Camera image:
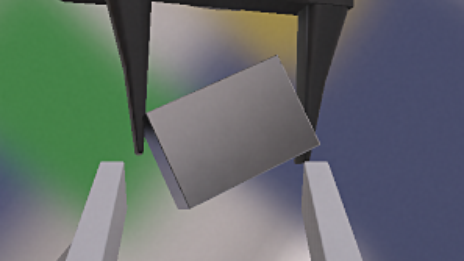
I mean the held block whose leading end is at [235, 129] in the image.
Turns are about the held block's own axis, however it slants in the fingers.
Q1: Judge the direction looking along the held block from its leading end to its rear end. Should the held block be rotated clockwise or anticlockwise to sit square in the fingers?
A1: Clockwise
